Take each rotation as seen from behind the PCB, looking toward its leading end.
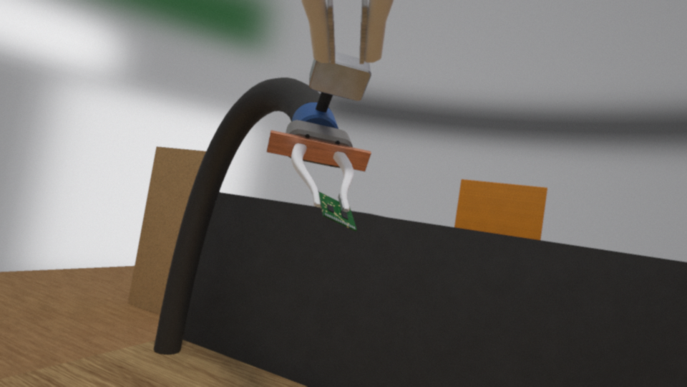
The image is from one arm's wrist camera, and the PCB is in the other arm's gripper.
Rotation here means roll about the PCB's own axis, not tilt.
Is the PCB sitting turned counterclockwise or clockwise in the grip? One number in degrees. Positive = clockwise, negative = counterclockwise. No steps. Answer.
-18
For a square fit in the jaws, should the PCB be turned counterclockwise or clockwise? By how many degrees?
Clockwise, 18°
